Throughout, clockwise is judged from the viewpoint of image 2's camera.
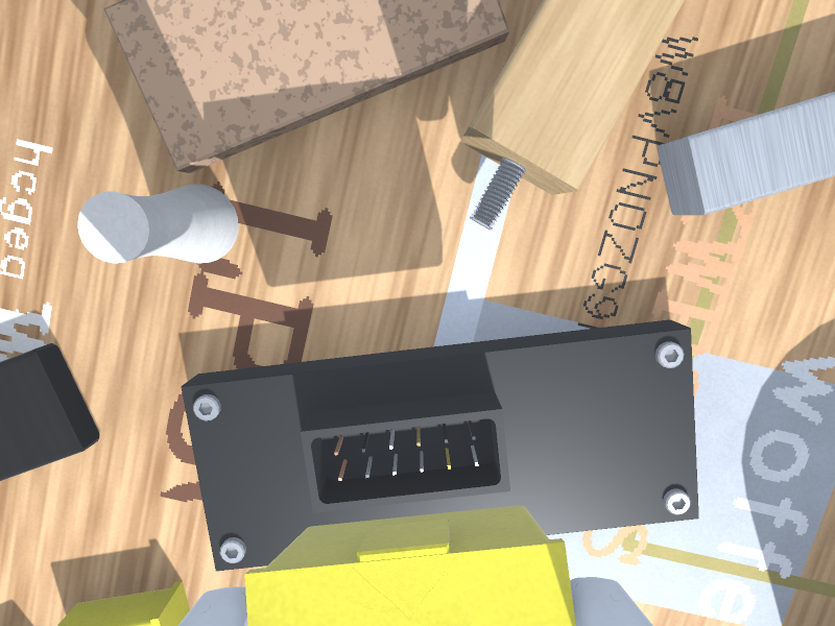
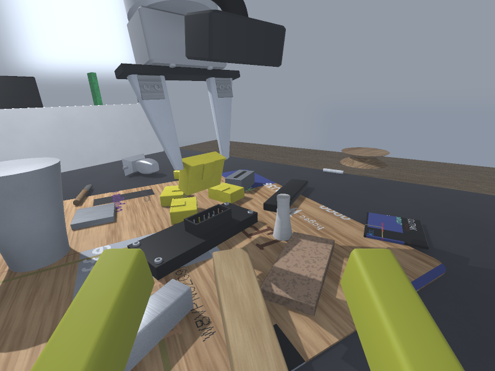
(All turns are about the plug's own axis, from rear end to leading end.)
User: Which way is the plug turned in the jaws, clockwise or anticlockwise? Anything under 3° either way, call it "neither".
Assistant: Anticlockwise
